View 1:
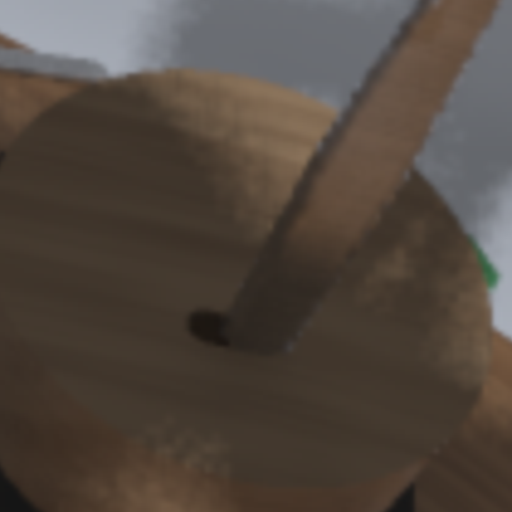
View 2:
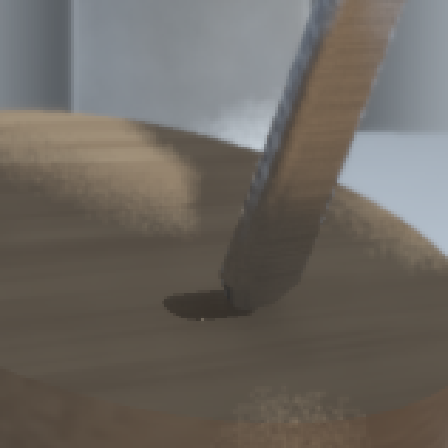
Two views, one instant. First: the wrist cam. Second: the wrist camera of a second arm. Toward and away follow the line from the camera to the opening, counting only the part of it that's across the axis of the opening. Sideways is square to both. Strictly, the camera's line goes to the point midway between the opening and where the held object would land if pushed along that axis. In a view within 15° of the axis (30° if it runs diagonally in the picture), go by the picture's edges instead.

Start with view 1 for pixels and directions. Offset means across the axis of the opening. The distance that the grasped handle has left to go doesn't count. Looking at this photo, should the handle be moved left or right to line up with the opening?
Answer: It should be moved left.

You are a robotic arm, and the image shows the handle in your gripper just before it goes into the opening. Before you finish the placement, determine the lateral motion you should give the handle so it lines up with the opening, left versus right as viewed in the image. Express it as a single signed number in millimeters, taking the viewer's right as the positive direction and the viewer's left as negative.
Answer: -5 mm

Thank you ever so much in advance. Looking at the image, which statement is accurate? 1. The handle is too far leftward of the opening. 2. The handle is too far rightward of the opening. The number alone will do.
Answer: 2

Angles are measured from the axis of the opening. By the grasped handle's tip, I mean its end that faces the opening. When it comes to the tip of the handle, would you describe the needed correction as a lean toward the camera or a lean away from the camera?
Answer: Toward

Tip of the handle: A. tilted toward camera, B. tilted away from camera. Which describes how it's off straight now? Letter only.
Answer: B

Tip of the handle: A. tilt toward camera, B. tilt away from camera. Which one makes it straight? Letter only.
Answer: A

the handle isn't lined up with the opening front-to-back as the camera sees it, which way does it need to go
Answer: back, away from the camera

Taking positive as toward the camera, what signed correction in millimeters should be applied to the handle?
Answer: -2 mm

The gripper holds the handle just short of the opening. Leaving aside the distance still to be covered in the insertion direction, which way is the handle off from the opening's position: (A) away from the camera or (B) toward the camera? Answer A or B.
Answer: B
